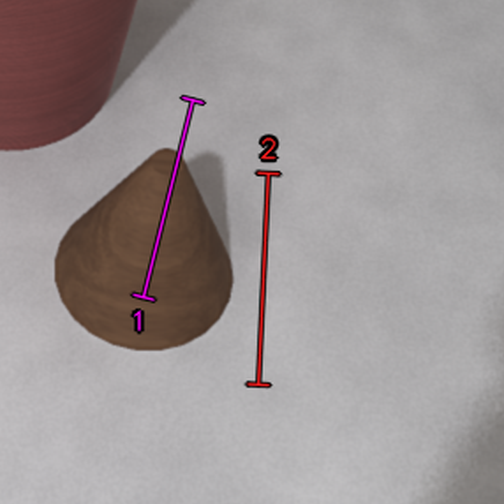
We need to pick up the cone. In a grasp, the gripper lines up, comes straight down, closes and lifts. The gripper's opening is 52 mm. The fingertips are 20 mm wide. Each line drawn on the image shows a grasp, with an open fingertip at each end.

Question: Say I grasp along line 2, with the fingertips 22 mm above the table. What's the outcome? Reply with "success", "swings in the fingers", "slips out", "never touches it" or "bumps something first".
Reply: never touches it
